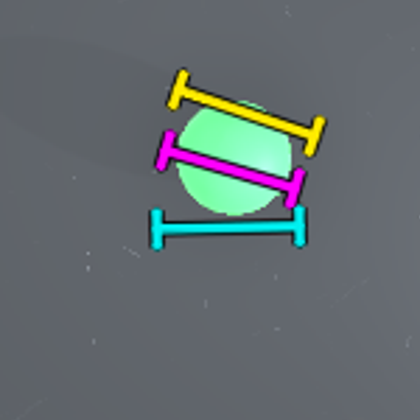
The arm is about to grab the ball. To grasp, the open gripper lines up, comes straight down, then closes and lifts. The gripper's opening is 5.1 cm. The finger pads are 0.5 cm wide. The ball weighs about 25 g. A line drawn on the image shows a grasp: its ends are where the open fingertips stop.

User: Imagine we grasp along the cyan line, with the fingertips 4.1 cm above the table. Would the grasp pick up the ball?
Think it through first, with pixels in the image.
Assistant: Open fingertips: [156, 229] and [299, 226]
Way in: clear.
Between the pads: nothing. They close 1.1 cm to the side of it.
Answer: No.
